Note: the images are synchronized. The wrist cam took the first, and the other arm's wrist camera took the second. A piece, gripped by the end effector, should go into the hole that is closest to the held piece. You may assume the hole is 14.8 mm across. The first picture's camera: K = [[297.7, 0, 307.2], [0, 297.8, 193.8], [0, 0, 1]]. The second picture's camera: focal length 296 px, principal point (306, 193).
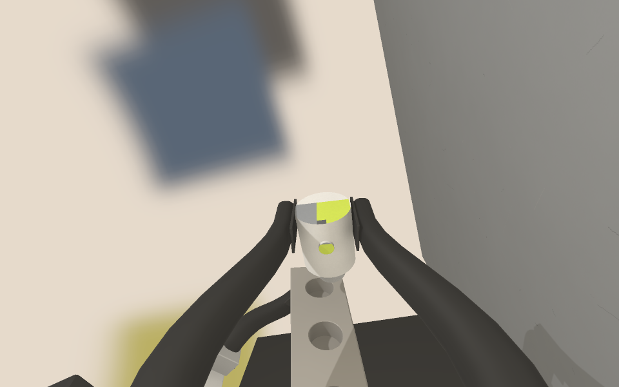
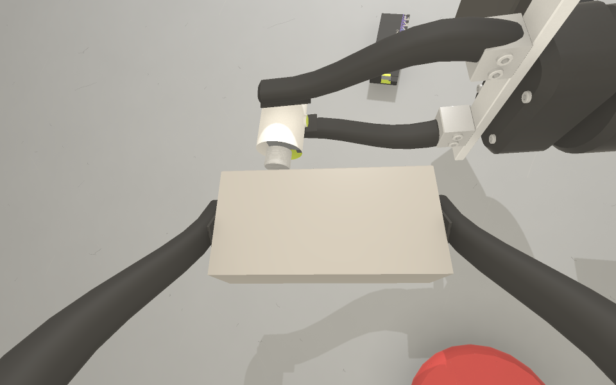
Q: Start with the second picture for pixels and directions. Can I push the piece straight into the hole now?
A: No. Swing the piece's back end 4.1° left and 8.7° to the far side, pivoting on its leading end. Move the piece 4.5 mm left and 5.1 mm to the near side. Then push it straight in.
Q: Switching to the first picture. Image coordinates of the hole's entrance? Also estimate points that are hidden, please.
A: (319, 287)
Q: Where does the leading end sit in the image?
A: (331, 272)
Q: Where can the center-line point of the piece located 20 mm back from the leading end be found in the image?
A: (327, 241)
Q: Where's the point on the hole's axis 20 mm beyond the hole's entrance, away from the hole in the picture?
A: (319, 255)
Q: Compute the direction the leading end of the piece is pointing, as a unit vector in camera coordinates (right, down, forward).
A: [0.15, 0.85, 0.51]
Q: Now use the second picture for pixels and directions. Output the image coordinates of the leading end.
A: (277, 167)
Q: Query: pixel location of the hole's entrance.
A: (267, 184)
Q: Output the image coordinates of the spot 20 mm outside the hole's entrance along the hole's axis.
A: (269, 149)
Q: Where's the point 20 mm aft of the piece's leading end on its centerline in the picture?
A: (281, 133)
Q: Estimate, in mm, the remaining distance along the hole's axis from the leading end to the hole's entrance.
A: 11.9 mm
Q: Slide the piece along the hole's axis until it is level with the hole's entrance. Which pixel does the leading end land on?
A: (276, 188)
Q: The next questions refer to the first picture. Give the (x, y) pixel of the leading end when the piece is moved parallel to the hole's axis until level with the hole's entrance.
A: (331, 291)
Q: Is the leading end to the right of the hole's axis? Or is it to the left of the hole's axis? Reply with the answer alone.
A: Right
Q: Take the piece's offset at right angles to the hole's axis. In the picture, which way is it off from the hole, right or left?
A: right
